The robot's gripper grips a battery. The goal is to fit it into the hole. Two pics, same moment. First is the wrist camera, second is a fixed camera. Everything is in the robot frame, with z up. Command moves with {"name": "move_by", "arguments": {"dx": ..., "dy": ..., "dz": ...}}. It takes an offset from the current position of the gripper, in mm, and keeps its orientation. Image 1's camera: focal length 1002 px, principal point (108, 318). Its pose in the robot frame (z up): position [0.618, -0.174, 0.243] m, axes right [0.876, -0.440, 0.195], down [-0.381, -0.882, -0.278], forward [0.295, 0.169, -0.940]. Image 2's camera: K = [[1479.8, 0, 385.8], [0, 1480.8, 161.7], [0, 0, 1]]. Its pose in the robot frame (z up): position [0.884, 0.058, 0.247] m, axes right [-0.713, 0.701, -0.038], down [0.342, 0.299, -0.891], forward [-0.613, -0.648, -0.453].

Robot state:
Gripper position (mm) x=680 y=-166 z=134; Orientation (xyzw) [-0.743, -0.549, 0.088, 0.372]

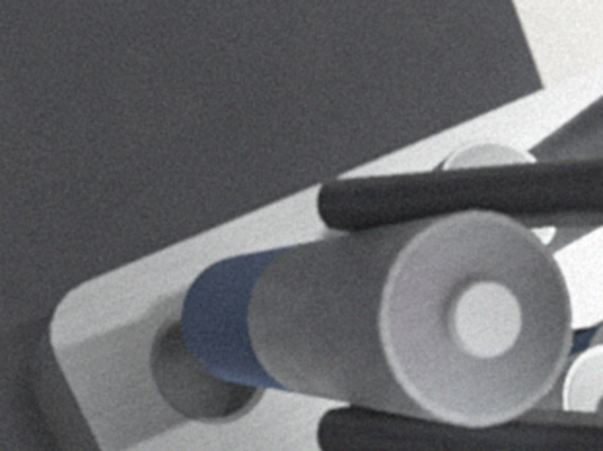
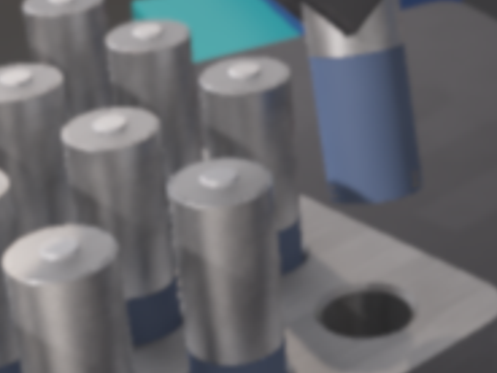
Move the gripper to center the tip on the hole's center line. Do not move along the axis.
{"name": "move_by", "arguments": {"dx": 3, "dy": -2, "dz": 0}}
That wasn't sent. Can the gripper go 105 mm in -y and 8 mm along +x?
{"name": "move_by", "arguments": {"dx": 8, "dy": -105, "dz": 0}}
